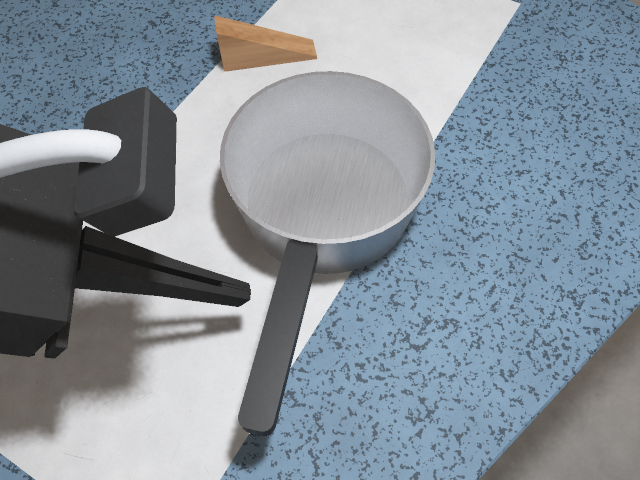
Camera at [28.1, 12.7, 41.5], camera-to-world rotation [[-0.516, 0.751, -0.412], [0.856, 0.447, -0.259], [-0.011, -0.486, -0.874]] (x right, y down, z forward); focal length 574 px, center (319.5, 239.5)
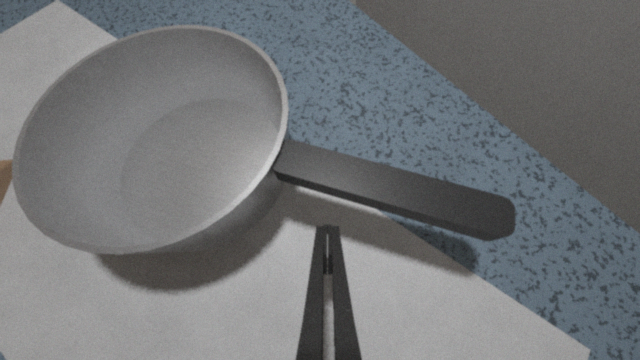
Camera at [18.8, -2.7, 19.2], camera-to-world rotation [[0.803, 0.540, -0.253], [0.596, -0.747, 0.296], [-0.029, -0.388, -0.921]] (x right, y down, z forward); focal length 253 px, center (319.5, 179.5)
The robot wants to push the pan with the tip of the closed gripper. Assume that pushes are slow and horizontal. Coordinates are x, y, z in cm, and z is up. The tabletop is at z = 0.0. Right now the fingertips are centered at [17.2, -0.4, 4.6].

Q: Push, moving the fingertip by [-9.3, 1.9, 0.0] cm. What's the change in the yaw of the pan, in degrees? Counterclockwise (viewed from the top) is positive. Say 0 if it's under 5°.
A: 18
